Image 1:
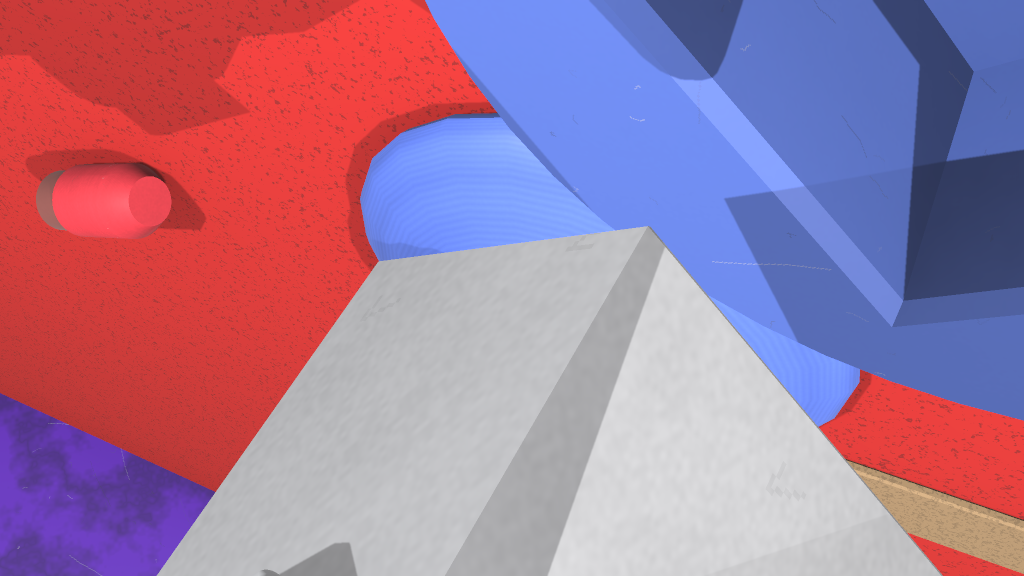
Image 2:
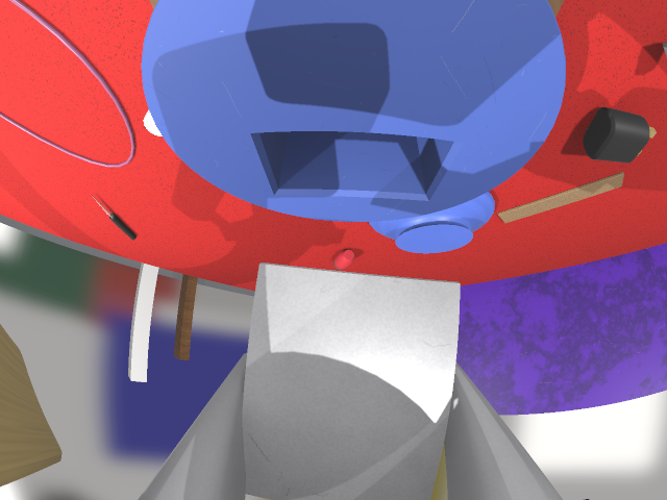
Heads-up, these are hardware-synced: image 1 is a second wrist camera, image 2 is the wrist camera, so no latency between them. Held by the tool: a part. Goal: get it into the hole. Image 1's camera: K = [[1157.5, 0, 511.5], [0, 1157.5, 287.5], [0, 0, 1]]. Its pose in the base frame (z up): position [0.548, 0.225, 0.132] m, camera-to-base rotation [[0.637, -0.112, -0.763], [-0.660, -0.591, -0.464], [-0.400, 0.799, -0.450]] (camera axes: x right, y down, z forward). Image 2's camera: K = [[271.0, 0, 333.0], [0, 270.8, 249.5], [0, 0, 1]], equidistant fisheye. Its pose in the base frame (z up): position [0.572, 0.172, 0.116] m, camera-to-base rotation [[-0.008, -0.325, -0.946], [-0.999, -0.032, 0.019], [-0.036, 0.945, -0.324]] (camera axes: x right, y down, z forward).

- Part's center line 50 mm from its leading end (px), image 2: [341, 435]
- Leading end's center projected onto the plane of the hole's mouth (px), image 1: [857, 114]
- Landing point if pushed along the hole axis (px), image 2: [358, 177]
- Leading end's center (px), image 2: [358, 281]
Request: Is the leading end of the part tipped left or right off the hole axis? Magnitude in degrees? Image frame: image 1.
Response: Right, 5.1 deg
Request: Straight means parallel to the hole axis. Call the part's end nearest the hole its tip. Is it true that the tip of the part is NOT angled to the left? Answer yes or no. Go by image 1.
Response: yes
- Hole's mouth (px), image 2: [355, 169]
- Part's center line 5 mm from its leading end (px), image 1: [696, 539]
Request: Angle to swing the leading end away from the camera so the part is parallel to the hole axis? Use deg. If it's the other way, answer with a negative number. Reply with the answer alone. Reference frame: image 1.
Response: -0.6
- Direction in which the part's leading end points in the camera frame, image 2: [0.10, -0.96, 0.27]
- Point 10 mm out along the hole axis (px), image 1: [865, 178]
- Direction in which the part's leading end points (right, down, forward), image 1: [0.48, -0.76, 0.44]
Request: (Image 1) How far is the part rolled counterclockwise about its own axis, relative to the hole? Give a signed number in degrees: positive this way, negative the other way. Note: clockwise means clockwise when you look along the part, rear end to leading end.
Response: -1.3
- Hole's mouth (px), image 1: [895, 92]
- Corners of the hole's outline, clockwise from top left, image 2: [258, 137], [455, 146], [426, 198], [277, 193]
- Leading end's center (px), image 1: [723, 482]
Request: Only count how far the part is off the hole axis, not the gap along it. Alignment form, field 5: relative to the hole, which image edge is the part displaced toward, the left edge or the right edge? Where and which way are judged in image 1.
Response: Left edge
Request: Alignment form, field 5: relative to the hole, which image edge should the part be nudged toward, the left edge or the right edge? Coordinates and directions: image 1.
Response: Right edge
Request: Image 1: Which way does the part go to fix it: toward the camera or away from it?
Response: Toward the camera, 4 mm.
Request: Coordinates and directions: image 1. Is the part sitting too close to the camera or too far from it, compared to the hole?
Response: Too far
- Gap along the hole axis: 38 mm
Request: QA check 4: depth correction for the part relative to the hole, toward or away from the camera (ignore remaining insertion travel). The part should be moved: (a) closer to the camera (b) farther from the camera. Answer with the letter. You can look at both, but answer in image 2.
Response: a
